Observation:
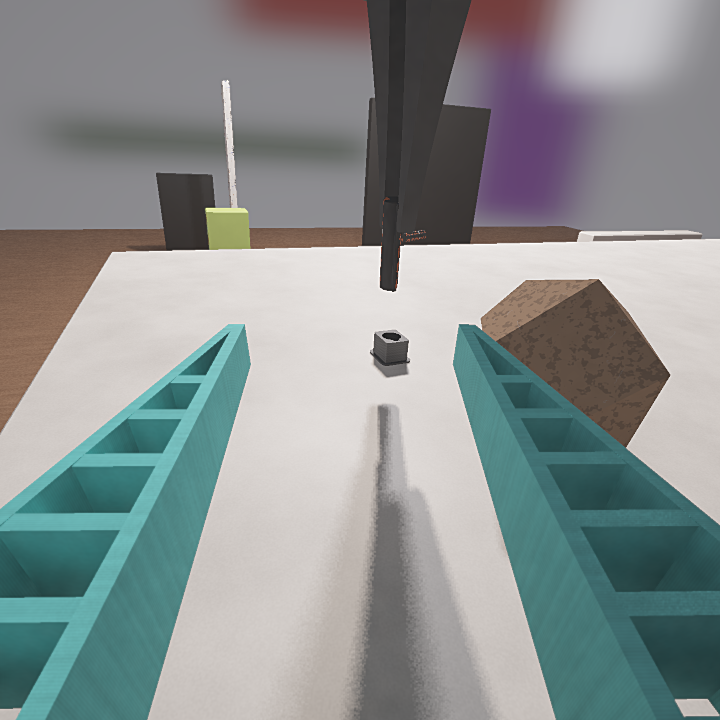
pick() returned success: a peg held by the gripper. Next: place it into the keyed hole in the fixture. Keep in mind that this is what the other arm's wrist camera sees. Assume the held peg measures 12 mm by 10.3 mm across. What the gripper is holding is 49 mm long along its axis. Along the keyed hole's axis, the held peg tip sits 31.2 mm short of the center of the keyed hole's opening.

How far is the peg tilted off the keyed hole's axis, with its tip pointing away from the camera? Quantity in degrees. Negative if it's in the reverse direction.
+12
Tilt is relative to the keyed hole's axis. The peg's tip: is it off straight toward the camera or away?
Away, by 12°.
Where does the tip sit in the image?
[388, 286]
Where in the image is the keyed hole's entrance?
[391, 336]
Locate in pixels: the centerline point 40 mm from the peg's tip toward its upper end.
[392, 217]
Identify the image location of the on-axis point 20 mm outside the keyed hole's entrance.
[394, 304]
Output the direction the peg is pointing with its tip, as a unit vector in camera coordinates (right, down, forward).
[-0.02, 0.79, 0.61]
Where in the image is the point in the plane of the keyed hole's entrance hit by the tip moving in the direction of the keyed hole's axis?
[384, 337]
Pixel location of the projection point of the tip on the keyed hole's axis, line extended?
[395, 285]
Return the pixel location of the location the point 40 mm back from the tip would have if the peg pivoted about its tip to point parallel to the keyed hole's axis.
[394, 213]
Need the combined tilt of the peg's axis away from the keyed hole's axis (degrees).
12 deg
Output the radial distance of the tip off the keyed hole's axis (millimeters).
5.3 mm
